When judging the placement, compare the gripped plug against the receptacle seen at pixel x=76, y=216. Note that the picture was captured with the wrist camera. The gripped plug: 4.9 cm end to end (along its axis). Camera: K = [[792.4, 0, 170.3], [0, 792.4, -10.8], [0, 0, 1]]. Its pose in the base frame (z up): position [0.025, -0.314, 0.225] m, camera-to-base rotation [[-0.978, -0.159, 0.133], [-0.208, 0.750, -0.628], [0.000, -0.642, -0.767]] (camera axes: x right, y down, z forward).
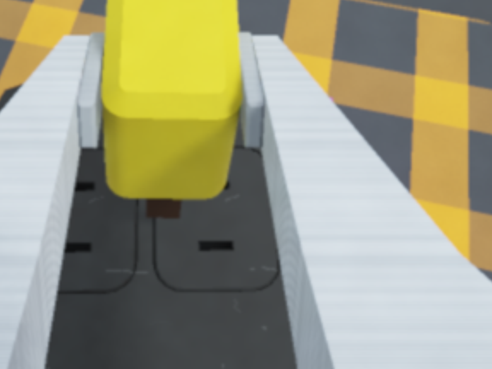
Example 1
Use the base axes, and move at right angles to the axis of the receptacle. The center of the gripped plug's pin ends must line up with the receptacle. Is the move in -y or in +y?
+y
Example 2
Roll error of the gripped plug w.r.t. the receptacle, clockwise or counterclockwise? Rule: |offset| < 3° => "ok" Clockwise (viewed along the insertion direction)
ok
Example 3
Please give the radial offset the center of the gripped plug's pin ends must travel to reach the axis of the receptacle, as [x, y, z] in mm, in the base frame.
[16.3, 6.2, 0.0]
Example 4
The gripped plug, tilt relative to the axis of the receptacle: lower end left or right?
left
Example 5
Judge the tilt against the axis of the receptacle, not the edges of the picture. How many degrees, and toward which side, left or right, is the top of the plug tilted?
2 degrees, right
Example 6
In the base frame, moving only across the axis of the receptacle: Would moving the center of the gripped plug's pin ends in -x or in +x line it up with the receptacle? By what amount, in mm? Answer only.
16.3 mm +x
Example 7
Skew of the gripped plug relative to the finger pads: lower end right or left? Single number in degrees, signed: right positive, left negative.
-2
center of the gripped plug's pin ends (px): (162, 183)
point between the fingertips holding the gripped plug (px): (170, 52)
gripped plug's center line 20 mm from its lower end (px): (166, 132)
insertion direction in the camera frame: [0.00, 0.64, 0.77]
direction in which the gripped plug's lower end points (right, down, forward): [-0.04, 0.63, 0.77]
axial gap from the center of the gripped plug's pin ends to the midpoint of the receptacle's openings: 8.7 mm
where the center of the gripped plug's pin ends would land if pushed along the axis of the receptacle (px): (163, 203)
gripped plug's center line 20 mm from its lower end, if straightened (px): (162, 131)
